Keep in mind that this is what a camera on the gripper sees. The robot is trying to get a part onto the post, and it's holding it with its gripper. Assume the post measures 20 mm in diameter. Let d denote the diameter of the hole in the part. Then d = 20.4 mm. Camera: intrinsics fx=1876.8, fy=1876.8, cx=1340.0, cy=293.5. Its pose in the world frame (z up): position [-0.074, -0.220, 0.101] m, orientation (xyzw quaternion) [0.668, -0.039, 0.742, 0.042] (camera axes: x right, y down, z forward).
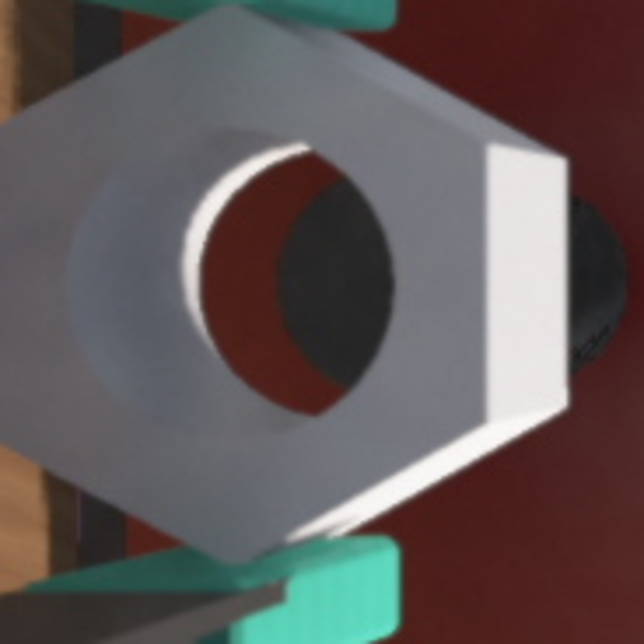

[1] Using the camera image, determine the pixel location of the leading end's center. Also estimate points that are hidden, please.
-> (342, 283)
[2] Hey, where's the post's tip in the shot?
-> (398, 283)
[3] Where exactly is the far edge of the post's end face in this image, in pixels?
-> (278, 283)
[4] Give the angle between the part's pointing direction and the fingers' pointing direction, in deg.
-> 5°
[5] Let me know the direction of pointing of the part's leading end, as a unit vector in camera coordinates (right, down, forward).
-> [-0.11, -0.01, 0.99]
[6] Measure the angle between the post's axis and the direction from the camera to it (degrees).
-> 21°
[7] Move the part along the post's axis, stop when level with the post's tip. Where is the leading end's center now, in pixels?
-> (396, 283)
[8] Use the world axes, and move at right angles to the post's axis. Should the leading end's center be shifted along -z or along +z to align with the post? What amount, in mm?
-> +z, 0.1 mm
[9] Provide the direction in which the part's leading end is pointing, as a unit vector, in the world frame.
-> [0.99, -0.10, 0.00]
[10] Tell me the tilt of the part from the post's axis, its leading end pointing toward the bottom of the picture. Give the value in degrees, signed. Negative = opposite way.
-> 0
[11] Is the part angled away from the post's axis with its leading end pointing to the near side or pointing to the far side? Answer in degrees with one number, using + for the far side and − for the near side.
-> 0
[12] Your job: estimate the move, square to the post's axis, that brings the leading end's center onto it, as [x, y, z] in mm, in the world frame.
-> [0.0, 0.0, 0.1]
